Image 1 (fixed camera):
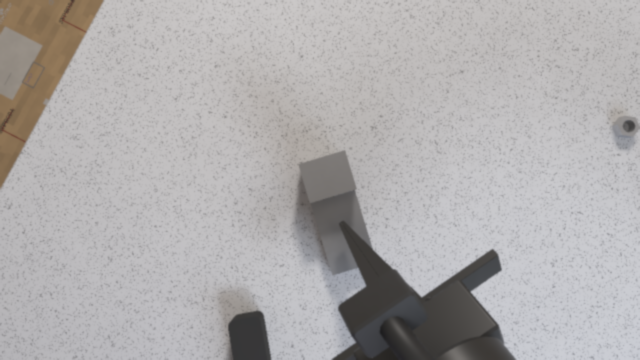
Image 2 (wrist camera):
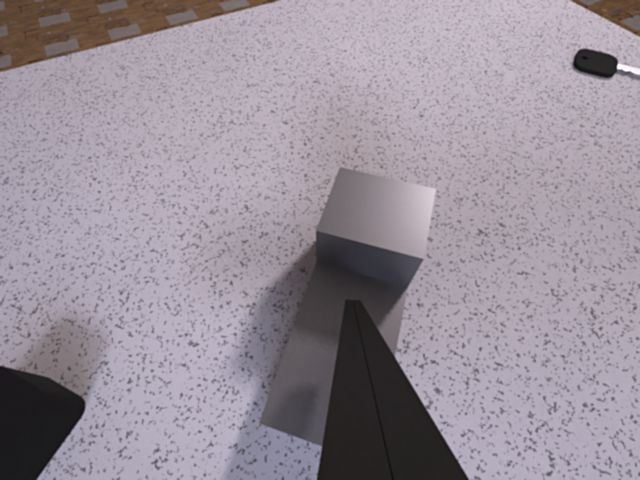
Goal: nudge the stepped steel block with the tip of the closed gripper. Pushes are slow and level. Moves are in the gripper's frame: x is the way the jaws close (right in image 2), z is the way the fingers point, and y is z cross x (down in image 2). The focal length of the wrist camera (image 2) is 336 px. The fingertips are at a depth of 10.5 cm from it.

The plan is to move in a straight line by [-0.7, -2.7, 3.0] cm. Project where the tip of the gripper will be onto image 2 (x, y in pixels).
[328, 208]

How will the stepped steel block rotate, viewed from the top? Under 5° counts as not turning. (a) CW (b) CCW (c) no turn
a

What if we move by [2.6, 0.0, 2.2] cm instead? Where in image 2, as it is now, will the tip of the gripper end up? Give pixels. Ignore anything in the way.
[416, 284]
